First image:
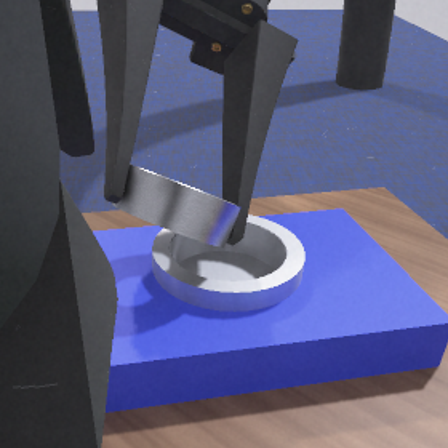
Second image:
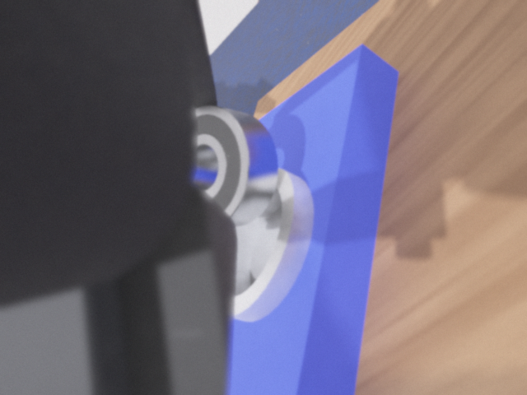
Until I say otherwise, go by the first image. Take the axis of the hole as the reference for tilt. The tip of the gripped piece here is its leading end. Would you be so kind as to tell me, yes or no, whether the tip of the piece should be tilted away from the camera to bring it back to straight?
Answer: Yes
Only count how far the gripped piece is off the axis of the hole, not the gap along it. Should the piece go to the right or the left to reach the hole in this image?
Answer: The right
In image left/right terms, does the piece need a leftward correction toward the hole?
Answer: No
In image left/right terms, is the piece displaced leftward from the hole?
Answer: Yes
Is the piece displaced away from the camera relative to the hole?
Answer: No
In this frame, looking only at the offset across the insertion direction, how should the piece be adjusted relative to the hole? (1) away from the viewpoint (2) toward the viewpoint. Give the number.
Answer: 1
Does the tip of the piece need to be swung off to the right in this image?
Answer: Yes.
